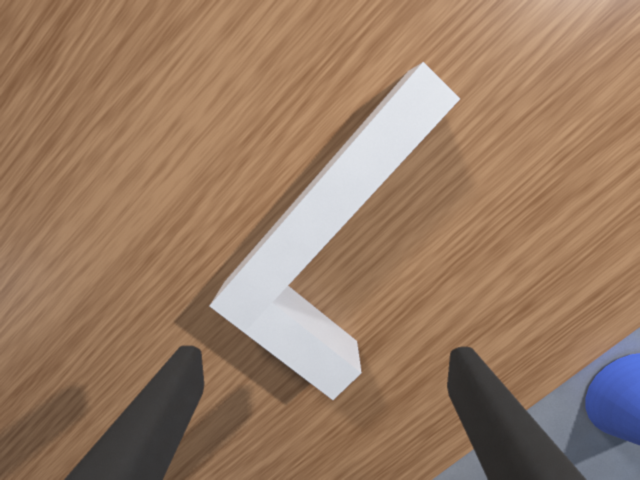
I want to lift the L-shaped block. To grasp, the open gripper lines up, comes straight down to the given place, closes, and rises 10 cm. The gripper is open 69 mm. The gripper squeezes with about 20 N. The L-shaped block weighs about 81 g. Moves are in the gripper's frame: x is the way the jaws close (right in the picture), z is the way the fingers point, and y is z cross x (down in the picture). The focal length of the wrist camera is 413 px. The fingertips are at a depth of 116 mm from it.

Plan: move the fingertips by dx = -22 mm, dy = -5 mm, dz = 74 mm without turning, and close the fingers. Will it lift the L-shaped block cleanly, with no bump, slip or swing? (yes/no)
yes

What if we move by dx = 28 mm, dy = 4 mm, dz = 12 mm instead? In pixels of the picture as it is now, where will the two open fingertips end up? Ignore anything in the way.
(303, 357) and (526, 359)

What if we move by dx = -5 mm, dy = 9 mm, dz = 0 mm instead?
(189, 395) and (429, 396)

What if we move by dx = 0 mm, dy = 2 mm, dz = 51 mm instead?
(239, 300) and (411, 301)

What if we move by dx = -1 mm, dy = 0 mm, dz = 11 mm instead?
(210, 348) and (435, 349)

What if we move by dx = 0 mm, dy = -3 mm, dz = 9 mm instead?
(210, 342) and (440, 343)

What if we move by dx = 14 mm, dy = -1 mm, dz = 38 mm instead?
(268, 308) and (456, 308)
